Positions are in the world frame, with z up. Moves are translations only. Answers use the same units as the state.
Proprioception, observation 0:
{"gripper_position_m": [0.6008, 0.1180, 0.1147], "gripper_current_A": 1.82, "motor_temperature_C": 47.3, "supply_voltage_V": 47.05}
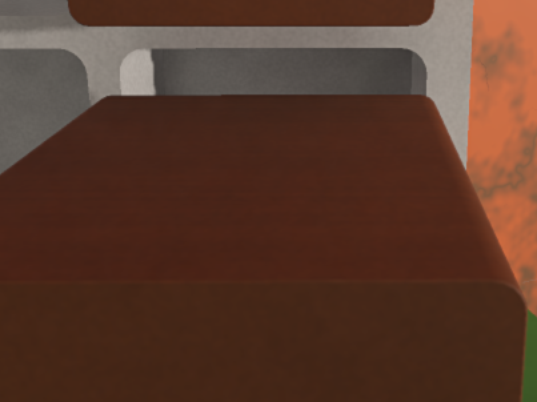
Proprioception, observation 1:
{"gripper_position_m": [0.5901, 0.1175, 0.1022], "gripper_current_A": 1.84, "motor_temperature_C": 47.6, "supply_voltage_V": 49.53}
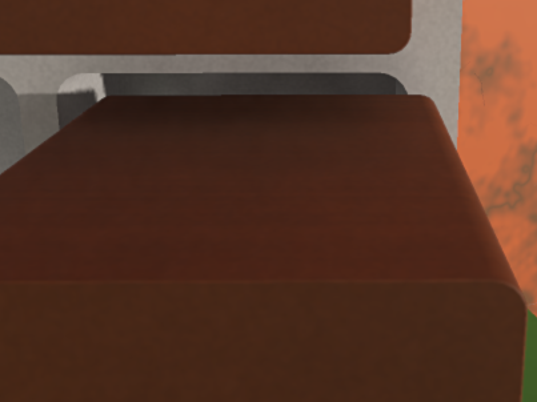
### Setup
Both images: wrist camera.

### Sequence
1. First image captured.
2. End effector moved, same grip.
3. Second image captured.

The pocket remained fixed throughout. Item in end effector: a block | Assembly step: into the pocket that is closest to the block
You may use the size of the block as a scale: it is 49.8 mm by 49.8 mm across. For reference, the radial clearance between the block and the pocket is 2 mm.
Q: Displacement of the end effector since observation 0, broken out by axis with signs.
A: [-0.0107, -0.0005, -0.0125]
